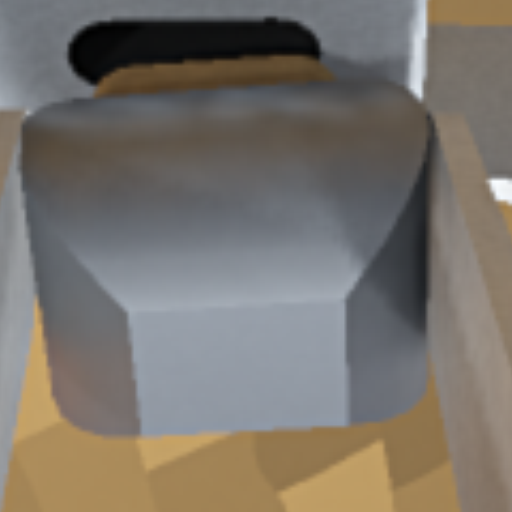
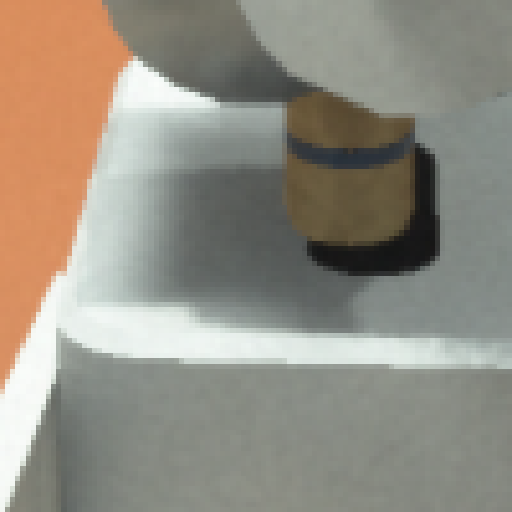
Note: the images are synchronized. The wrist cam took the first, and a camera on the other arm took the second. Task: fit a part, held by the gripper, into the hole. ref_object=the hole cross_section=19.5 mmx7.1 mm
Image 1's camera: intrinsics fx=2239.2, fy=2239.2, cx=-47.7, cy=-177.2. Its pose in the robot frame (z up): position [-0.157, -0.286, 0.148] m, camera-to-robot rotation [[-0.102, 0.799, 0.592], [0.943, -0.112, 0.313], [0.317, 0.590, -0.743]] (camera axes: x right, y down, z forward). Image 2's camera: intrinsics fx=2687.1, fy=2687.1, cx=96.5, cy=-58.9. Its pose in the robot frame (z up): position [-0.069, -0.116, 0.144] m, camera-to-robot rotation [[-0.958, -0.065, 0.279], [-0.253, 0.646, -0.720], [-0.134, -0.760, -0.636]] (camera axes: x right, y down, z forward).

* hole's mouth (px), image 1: (193, 54)
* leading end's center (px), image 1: (213, 91)
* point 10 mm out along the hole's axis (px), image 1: (195, 145)
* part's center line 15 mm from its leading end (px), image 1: (227, 235)
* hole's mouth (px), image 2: (373, 202)
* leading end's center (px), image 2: (345, 169)
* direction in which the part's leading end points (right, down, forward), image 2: [0.03, 0.94, 0.35]
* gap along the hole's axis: 3 mm
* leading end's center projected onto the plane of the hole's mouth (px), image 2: (345, 213)
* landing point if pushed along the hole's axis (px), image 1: (213, 68)
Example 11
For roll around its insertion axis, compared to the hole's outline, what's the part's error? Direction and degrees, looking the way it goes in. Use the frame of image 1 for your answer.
Counterclockwise 2°
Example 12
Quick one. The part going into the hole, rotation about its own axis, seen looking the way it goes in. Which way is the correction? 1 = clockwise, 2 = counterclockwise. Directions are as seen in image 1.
1
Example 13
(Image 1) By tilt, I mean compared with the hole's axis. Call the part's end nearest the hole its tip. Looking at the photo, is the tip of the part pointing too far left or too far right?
It's pointing too far left.
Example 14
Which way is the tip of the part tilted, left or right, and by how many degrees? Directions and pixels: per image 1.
Left, 3 degrees
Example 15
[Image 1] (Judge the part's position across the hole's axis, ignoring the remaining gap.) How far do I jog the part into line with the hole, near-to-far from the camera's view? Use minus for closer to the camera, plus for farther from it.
-2 mm
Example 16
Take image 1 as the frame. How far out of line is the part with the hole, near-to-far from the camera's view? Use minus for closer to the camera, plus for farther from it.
+2 mm
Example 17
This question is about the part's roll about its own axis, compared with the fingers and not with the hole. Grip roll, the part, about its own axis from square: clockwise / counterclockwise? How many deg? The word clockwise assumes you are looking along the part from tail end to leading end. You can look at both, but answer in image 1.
3° counterclockwise
